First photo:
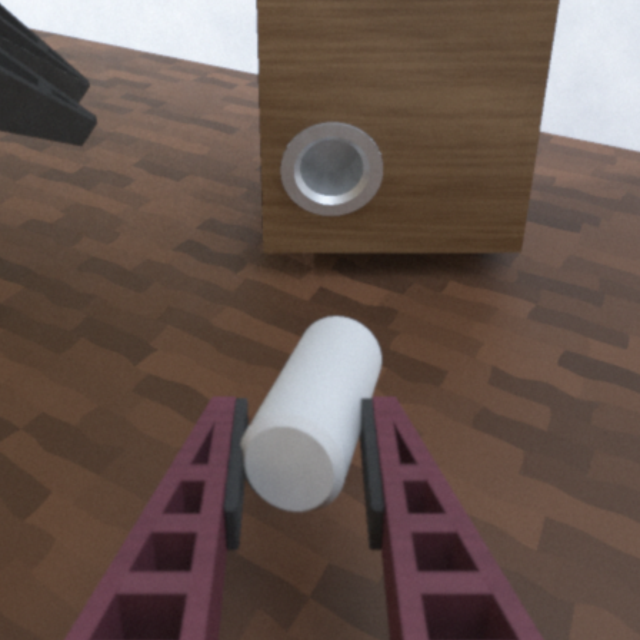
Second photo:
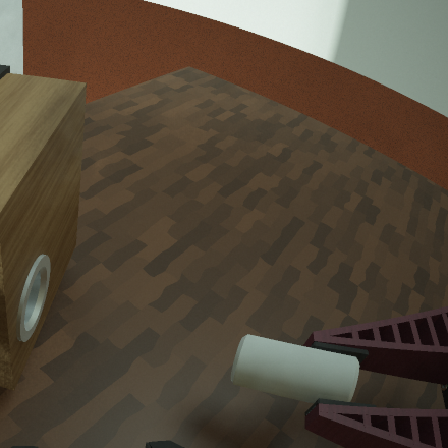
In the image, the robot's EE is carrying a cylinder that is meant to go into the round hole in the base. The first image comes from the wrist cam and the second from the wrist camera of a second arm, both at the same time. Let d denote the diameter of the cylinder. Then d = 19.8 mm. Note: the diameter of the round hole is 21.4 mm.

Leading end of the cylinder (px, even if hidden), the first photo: (341, 353)
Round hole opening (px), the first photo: (331, 171)
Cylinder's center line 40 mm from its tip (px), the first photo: (298, 447)
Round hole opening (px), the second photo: (36, 298)
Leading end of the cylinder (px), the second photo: (237, 358)
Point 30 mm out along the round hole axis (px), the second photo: (113, 318)
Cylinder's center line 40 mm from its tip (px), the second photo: (336, 380)
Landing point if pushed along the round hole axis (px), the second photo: (36, 312)
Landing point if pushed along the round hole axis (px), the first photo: (330, 192)
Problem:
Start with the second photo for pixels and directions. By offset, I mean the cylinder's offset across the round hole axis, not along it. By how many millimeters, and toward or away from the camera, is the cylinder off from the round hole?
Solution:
6.1 mm away from the camera.
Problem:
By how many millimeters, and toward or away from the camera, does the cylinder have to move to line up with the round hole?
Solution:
6.1 mm toward the camera.
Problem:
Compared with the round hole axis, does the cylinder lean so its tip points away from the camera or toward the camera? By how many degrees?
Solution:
Away, 20 degrees
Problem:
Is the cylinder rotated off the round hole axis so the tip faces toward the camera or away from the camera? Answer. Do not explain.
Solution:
Away
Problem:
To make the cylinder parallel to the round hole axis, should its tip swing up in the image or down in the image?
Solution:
Down
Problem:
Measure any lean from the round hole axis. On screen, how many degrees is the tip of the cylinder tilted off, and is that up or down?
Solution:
3°, up
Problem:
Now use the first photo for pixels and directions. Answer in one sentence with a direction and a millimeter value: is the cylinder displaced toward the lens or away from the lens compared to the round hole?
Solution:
It is displaced 7.8 mm away from the lens.
